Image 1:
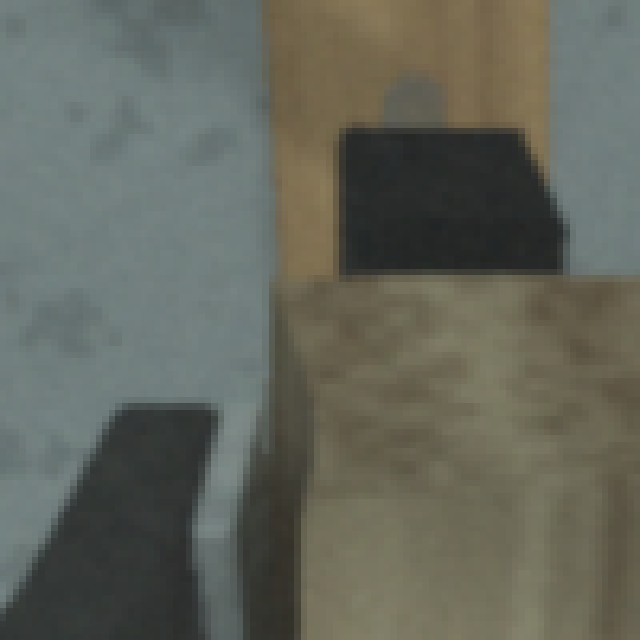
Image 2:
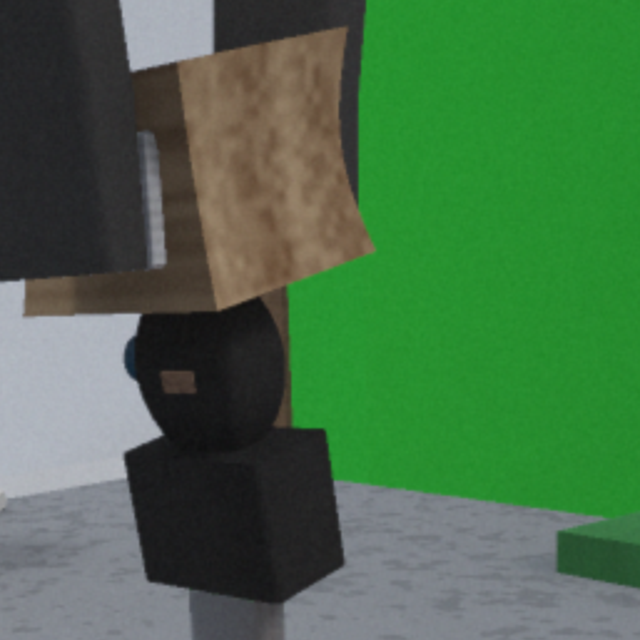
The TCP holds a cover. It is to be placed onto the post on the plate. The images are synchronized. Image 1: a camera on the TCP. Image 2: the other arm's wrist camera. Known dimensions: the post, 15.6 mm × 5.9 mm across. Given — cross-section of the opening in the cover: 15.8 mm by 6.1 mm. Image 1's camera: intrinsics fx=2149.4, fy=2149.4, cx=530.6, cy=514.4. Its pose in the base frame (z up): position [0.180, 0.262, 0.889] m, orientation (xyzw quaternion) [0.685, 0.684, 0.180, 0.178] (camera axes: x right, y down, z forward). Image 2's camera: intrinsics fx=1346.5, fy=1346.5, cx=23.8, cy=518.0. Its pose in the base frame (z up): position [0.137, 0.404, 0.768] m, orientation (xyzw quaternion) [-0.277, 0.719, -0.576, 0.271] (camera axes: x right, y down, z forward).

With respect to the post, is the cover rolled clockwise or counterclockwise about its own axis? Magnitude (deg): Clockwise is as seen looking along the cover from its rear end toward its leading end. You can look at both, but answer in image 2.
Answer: 4 deg clockwise

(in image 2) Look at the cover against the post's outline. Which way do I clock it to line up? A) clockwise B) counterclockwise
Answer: B

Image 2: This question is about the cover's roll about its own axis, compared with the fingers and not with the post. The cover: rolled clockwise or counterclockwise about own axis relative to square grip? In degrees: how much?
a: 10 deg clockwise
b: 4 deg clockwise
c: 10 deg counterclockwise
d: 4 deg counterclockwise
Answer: b

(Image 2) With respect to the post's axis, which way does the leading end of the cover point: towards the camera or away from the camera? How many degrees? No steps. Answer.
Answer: 7 deg away

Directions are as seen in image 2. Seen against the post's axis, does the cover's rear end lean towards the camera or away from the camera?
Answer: Towards

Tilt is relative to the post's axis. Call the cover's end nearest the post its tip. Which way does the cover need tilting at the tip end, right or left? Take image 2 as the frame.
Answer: Left

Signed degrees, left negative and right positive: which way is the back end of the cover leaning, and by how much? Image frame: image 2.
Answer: -7°

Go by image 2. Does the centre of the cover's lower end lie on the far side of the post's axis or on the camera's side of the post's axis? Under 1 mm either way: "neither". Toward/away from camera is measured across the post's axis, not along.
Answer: Camera's side
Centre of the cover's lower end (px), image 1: (425, 268)
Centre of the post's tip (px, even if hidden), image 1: (398, 289)
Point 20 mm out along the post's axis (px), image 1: (384, 391)
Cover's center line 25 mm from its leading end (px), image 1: (468, 403)
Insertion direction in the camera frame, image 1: [0.00, -0.49, 0.87]
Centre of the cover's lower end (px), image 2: (243, 573)
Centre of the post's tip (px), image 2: (235, 592)
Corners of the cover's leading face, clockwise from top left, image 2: (143, 582), (212, 545), (348, 564), (279, 606)
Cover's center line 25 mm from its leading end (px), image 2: (215, 404)
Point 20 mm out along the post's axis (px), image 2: (229, 456)
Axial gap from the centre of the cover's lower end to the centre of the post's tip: 3.8 mm
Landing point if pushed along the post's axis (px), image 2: (244, 599)
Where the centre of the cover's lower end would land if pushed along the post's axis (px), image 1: (427, 250)

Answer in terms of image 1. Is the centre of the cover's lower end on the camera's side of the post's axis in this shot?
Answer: Yes
